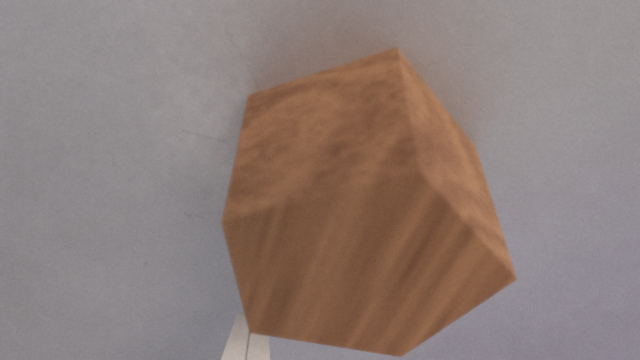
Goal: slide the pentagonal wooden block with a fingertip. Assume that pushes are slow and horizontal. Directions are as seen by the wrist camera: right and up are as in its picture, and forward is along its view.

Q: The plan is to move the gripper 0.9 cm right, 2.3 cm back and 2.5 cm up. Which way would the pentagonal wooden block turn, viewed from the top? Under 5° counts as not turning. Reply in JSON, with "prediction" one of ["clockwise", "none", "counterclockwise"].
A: {"prediction": "clockwise"}

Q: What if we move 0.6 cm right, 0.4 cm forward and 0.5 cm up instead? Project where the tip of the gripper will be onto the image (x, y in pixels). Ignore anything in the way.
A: [283, 292]

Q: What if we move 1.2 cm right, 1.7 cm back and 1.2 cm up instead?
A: [311, 278]

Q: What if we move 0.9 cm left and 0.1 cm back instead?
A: [209, 318]

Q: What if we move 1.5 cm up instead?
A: [253, 247]
